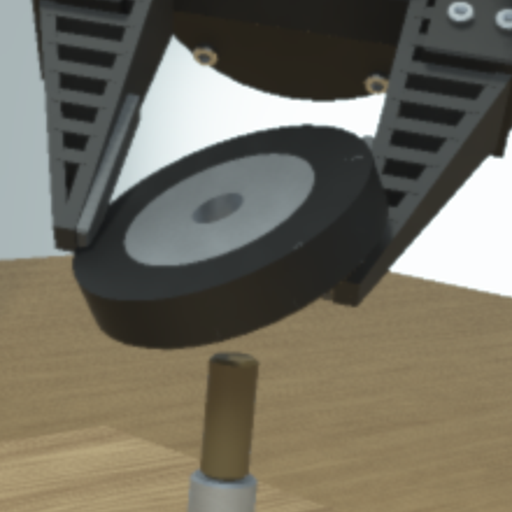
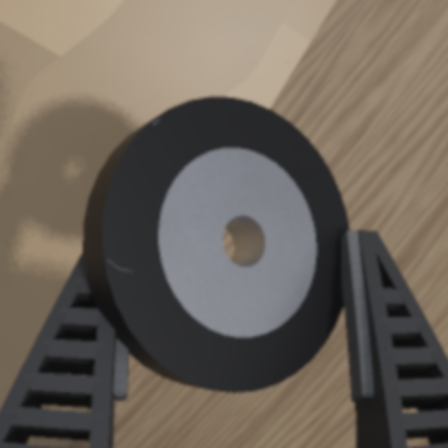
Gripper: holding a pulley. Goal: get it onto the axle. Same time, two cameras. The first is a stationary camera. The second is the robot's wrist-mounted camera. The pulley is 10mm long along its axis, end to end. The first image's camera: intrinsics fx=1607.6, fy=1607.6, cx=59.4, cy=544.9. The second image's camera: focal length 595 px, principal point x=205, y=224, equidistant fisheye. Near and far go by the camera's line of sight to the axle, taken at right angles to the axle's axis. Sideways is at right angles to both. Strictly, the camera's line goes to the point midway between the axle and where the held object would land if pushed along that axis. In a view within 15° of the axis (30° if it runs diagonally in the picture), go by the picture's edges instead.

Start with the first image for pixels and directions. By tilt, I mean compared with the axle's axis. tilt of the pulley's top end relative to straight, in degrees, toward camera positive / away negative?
+21°
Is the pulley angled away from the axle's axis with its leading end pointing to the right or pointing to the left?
right
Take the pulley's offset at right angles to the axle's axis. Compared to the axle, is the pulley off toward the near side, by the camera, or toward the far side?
Toward the near side, 1 mm.
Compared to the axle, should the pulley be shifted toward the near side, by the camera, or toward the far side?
Toward the far side, 1 mm.
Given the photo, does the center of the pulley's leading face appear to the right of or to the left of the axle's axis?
left
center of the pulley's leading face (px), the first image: x=238, y=259
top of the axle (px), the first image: x=234, y=356
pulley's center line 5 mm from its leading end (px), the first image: x=227, y=233
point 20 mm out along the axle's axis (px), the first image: x=244, y=237
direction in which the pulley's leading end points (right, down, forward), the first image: [0.39, 0.74, 0.54]
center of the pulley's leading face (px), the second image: x=213, y=247
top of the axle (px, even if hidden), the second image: x=195, y=229
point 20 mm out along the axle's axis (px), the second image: x=213, y=260
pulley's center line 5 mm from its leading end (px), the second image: x=228, y=244
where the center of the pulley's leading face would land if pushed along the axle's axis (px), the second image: x=199, y=223
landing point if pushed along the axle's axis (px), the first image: x=229, y=357
